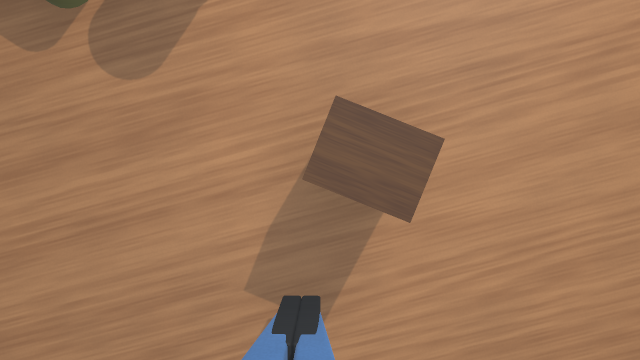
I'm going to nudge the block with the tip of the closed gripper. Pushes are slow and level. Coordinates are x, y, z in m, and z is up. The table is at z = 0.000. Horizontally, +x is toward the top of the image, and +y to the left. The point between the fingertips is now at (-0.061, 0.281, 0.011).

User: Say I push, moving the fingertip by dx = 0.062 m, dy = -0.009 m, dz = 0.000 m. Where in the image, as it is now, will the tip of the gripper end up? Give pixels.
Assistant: (323, 156)

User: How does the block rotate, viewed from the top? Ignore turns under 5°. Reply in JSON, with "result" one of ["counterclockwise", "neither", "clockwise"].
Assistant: {"result": "clockwise"}

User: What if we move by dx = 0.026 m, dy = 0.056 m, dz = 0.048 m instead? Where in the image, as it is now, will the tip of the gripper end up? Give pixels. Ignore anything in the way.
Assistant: (54, 293)
